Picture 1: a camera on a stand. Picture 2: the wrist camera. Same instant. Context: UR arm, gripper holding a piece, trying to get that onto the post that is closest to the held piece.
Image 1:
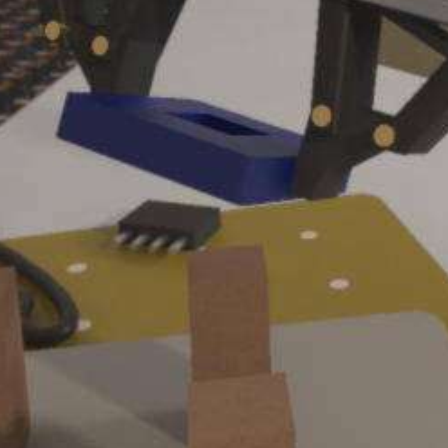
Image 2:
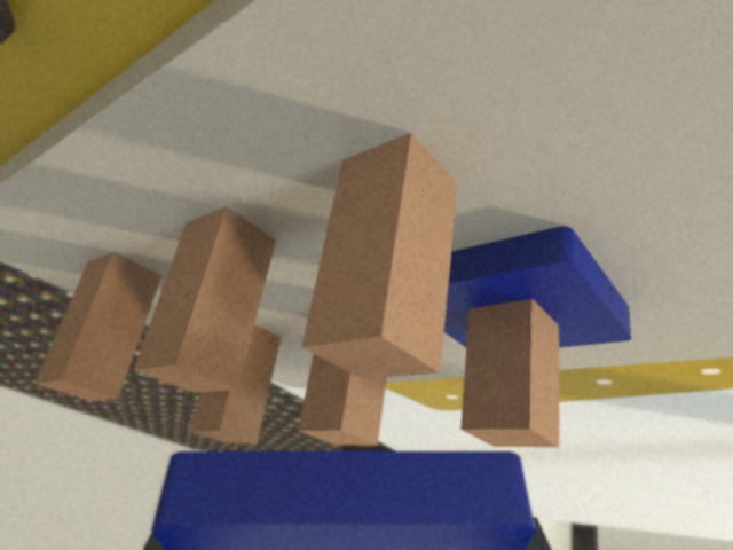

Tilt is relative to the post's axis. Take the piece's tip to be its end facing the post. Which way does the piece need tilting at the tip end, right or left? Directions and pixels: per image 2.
Right
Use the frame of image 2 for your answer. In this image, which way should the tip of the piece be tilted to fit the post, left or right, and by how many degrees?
Right, 7.6 degrees
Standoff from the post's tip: 27 mm
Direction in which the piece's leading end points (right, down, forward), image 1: [-0.26, 0.97, 0.02]
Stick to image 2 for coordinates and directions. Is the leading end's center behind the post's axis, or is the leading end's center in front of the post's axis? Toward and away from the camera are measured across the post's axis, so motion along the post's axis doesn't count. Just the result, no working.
Behind
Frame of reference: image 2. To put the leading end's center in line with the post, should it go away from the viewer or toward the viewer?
Toward
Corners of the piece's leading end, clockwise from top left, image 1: (50, 136), (184, 135), (348, 193), (241, 207)
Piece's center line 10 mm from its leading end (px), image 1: (219, 125)
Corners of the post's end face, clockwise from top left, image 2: (301, 347), (381, 336), (439, 372), (362, 379)
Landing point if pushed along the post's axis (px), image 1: (213, 273)
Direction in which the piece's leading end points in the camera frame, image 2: [0.00, -0.72, 0.70]
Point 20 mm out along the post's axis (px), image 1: (223, 187)
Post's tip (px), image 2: (371, 360)
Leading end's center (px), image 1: (208, 166)
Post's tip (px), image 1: (226, 263)
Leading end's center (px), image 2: (349, 518)
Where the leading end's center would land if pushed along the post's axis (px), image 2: (371, 369)
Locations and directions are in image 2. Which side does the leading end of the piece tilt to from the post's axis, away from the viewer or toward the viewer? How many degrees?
Away, 17.7°
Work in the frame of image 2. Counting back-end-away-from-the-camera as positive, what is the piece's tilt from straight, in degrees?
-17.7 degrees
